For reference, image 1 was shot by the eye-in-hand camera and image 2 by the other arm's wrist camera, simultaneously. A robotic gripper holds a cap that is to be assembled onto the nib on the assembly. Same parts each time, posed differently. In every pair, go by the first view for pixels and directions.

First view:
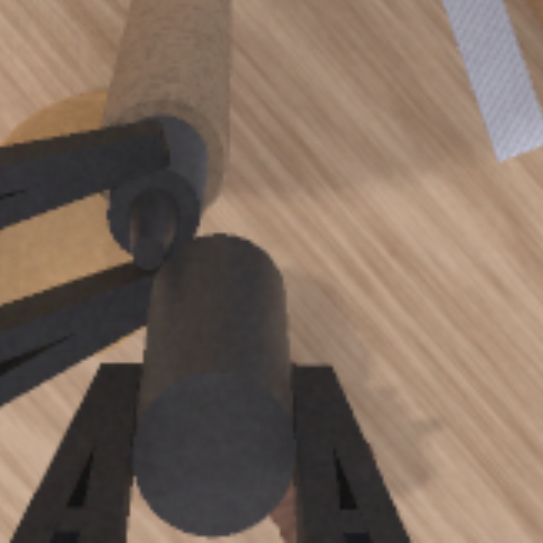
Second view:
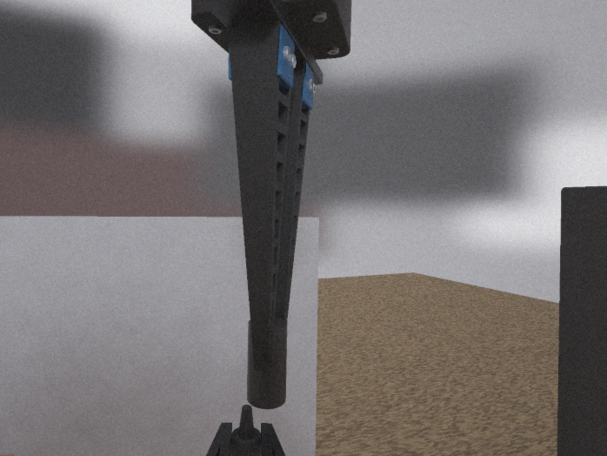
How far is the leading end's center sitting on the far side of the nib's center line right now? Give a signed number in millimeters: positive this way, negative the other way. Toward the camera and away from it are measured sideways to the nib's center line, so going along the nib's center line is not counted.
+5.0
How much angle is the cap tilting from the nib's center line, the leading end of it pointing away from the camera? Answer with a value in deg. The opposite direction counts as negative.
0
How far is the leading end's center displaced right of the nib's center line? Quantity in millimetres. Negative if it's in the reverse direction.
+8.6
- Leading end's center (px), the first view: (218, 300)
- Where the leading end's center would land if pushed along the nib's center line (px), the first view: (218, 299)

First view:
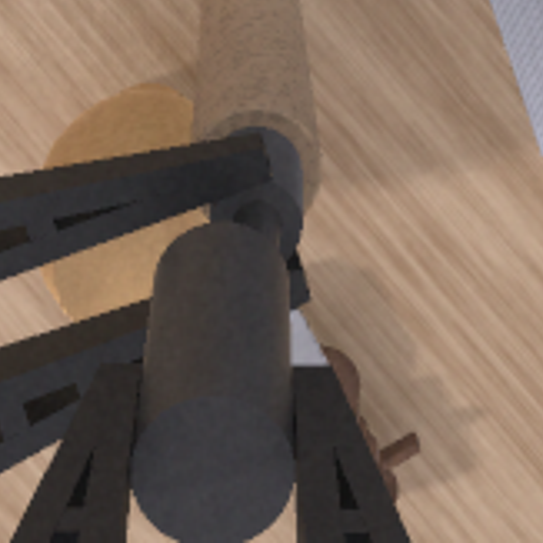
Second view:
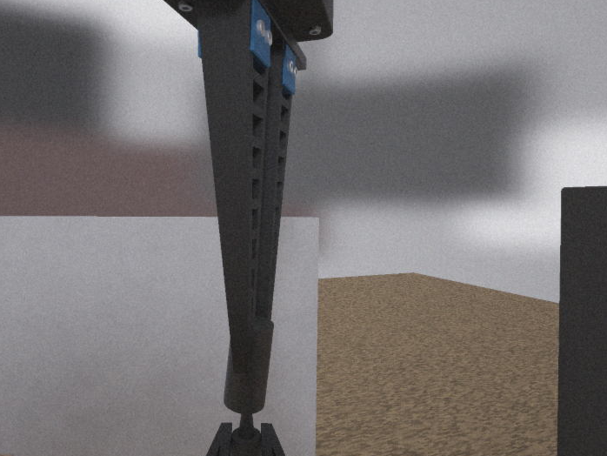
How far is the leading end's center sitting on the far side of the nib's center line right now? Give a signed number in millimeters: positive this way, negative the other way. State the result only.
+0.1
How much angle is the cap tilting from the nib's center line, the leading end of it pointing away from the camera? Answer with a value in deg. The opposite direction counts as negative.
-6
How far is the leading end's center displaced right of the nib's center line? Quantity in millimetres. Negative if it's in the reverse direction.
-4.4
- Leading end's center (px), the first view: (221, 284)
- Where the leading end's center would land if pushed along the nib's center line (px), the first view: (221, 268)
